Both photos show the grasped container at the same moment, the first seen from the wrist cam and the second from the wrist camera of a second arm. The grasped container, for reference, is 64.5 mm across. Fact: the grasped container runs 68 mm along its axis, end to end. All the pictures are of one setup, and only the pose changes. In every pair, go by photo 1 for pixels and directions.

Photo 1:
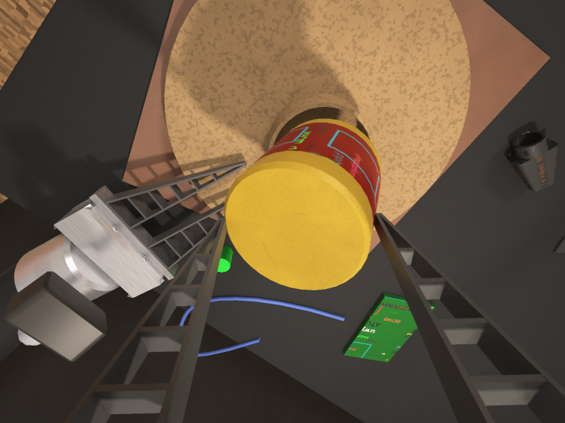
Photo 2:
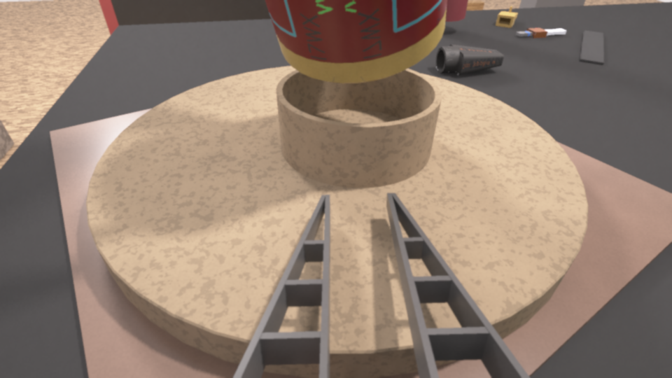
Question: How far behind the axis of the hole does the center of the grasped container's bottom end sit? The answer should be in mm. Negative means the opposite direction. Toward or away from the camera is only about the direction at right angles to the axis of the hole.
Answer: -0.2
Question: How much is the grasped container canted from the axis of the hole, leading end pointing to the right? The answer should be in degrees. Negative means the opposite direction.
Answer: 19
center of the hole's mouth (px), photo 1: (321, 157)
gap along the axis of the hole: 23.0 mm

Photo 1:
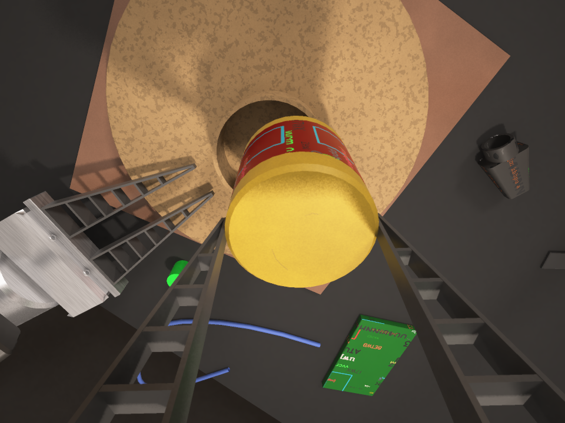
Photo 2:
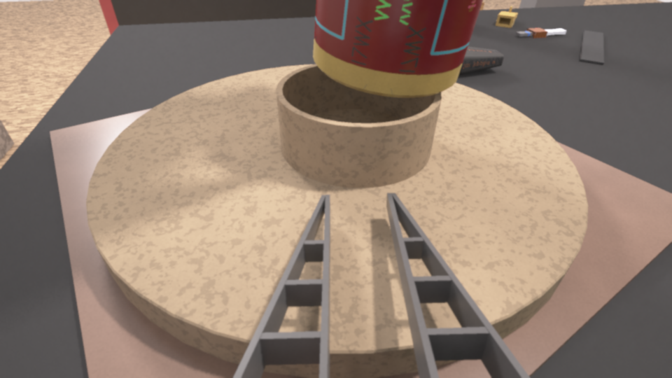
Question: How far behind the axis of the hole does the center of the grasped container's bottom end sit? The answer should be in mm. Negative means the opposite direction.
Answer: 6.1
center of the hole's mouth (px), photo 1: (270, 156)
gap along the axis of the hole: 5.9 mm
